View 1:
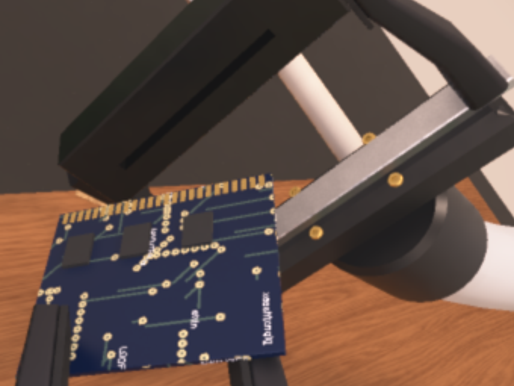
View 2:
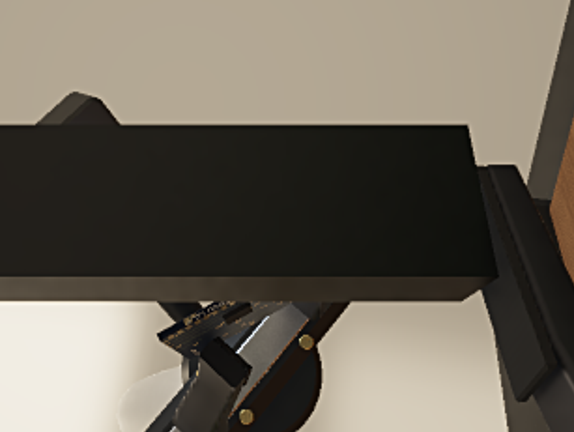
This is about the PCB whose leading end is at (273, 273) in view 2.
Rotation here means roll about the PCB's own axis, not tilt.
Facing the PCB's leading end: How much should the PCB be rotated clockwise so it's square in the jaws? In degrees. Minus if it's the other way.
-20.9
